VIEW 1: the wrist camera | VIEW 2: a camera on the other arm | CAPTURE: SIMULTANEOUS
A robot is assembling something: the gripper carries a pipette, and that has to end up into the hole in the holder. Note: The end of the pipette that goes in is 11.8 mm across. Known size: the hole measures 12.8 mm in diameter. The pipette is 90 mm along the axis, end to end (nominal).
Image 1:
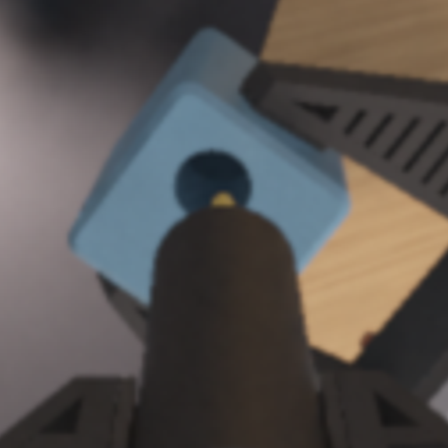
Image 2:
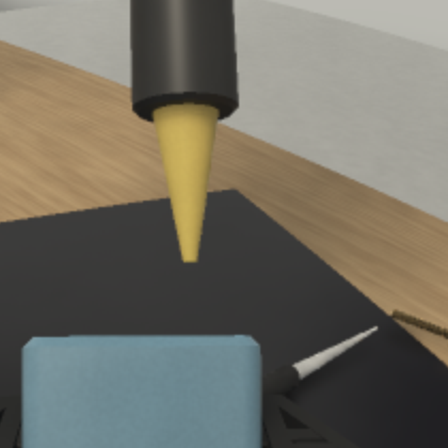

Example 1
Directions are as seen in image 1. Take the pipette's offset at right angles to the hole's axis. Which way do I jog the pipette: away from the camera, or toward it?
away
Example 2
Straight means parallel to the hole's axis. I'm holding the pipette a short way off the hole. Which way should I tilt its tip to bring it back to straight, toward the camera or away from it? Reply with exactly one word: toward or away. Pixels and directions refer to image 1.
away
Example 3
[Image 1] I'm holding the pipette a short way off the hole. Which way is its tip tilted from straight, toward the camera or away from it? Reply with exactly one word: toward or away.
toward
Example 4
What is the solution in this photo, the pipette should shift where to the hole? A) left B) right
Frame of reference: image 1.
A
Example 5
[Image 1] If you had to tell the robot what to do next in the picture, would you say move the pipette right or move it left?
I'd say move it left.
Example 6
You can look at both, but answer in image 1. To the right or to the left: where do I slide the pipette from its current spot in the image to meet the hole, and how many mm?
To the left, 2.0 mm
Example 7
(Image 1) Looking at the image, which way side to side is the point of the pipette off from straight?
Left
